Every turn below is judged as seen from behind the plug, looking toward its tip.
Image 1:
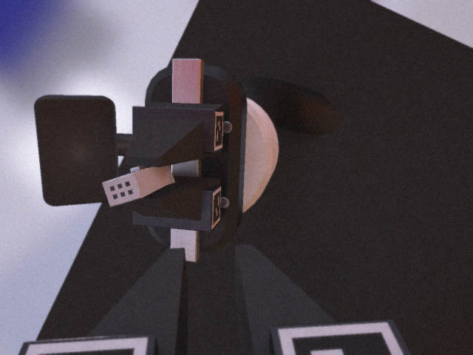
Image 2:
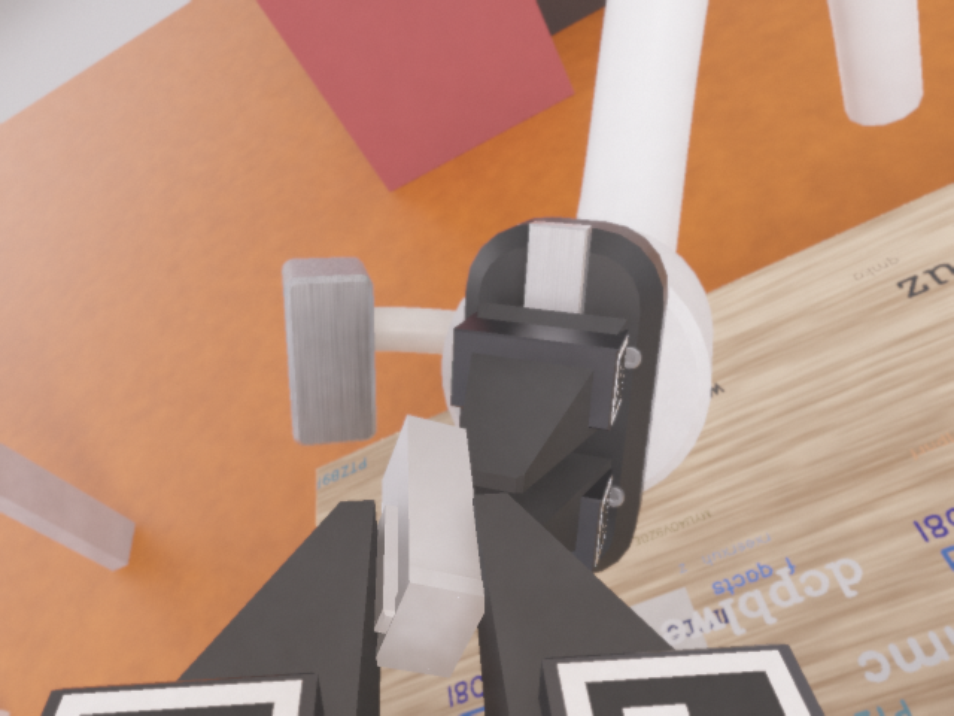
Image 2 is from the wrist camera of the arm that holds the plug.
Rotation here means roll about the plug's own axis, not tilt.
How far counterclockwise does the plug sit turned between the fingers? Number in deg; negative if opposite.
-19.7
